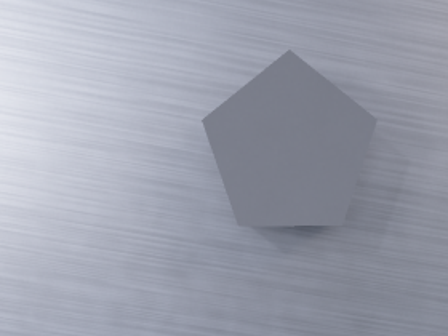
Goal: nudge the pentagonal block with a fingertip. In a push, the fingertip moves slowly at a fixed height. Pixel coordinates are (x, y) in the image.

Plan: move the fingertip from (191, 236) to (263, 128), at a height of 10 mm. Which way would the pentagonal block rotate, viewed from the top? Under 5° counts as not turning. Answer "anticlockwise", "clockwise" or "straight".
clockwise
